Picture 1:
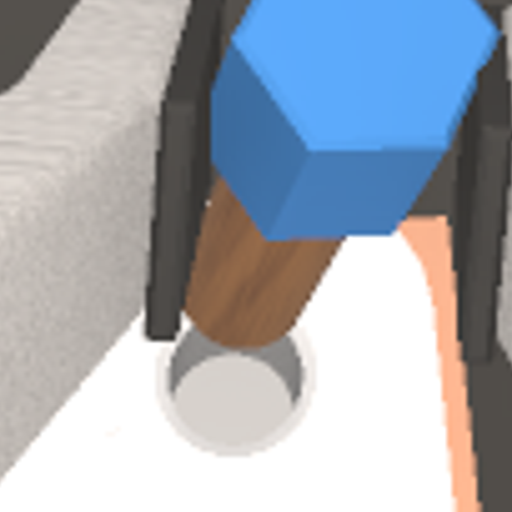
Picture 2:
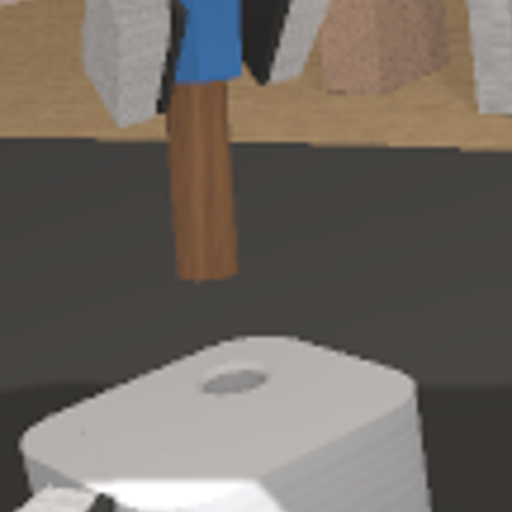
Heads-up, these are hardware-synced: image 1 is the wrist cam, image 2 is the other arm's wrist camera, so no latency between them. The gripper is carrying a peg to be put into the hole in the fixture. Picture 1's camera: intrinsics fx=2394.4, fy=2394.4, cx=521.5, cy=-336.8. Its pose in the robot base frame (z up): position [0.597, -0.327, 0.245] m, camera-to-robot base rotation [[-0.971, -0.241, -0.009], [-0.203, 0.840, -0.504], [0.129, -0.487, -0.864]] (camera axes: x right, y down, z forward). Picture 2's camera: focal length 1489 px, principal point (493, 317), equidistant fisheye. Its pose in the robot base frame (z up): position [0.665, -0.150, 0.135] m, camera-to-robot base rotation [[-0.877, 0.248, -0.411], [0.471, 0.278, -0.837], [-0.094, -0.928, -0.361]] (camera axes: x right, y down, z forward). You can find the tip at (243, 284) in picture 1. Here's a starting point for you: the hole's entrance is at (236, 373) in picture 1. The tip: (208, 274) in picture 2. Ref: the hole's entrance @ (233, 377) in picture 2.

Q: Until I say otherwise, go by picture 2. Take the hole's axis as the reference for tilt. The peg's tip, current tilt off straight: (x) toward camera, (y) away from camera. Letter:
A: x
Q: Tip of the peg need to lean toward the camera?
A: No
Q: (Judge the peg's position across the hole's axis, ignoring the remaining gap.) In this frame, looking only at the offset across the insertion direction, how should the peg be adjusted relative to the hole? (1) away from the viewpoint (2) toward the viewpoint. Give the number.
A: 2
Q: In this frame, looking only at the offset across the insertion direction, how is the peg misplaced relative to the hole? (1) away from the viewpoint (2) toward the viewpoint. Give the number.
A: 1
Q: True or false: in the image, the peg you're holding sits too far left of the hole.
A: True
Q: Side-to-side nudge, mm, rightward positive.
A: 1.3 mm
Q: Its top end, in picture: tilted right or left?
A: right
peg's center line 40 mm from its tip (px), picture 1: (342, 87)
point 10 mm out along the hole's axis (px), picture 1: (239, 344)
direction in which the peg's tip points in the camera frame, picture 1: [-0.25, 0.53, 0.81]
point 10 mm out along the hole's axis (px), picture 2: (224, 322)
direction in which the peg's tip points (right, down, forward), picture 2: [0.03, 0.97, 0.24]
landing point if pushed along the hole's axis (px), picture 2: (225, 373)
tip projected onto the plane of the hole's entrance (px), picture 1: (237, 340)
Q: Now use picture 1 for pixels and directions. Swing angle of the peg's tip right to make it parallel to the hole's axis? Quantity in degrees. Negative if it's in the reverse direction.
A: +7
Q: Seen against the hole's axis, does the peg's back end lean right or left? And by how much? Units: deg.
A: right, 7 degrees
